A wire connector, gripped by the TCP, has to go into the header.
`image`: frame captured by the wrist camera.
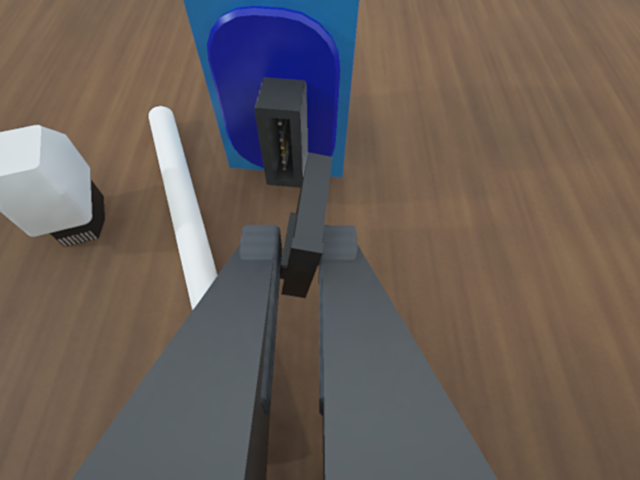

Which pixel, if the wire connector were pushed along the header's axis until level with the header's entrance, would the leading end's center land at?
(317,155)
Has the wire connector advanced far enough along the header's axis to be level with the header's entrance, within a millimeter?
no
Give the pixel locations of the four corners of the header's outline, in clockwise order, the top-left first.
(265,117), (289,119), (294,181), (274,179)
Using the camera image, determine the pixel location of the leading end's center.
(312,184)
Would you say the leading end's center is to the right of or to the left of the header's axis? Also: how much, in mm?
8 mm right
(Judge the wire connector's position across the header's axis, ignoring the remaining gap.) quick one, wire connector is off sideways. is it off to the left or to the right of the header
to the right
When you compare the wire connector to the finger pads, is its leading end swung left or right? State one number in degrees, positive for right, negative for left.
6
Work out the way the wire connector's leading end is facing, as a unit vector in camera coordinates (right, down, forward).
[0.11, -0.86, 0.50]
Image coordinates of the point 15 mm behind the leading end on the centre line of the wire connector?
(304,241)
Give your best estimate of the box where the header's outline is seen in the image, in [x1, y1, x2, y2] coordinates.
[265, 117, 294, 181]
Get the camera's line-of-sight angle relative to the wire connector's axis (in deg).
52
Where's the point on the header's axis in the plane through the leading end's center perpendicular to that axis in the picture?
(275,181)
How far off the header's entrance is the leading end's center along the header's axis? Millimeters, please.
9 mm
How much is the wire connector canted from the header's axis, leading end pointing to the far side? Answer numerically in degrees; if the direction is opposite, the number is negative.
-1
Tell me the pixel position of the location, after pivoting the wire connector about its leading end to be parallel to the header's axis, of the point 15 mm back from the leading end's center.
(304,241)
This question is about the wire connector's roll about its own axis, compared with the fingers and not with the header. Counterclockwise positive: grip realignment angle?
+9°
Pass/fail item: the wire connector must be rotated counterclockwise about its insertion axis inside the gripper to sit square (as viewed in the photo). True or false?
True
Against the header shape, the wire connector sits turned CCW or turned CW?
CW
